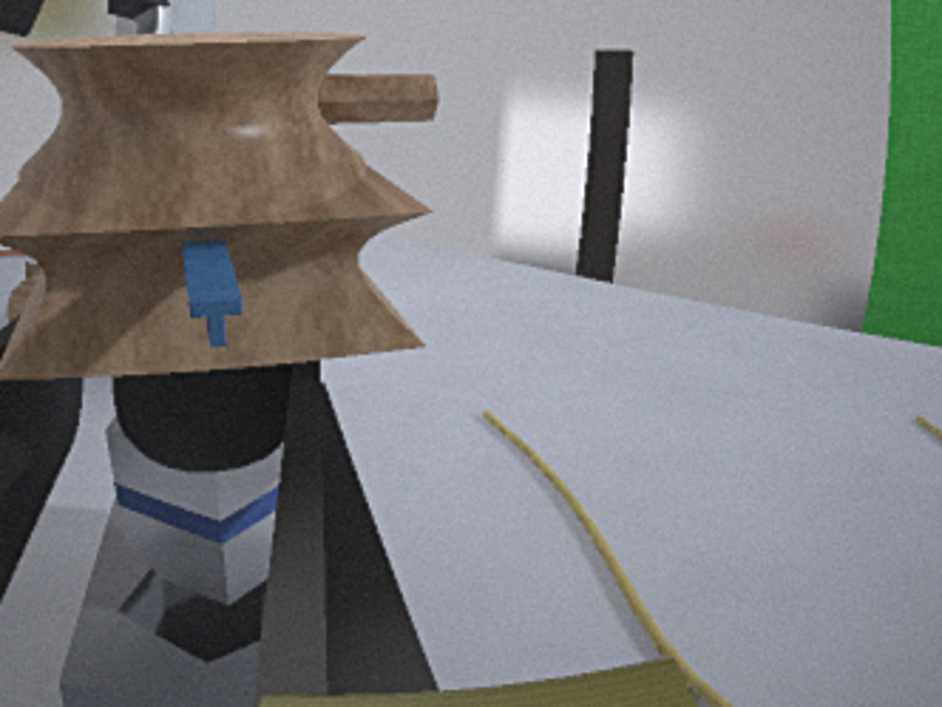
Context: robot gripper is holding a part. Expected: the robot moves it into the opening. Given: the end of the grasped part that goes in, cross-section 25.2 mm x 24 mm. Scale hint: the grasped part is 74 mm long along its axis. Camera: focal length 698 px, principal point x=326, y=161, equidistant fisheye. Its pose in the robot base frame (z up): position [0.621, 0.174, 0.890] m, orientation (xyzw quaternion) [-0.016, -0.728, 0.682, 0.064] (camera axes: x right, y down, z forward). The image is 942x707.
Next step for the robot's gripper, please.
Tilt the part's tail end 5° right and 7° to the far side, pivoting on its tip. Roll it 7° clockwise, as seen from its tail end. Shift the part 1.6 mm left and 1.1 mm to the far side. Then slide it straight in.
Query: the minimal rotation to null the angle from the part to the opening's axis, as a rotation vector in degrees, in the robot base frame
[8, -5, 0]
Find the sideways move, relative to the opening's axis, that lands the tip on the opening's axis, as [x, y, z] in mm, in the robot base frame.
[1.7, -1.1, 0.0]
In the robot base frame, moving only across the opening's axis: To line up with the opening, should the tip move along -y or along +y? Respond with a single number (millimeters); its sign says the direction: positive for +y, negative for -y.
-1.1
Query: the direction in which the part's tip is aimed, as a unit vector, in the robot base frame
[-0.09, -0.13, -0.99]
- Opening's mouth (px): x=210, y=600
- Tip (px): x=221, y=564
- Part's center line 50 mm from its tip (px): x=194, y=243
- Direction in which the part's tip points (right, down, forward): [0.00, 0.98, 0.20]
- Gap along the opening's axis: 8.2 mm
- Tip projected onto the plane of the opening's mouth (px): x=221, y=605
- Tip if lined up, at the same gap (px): x=210, y=559
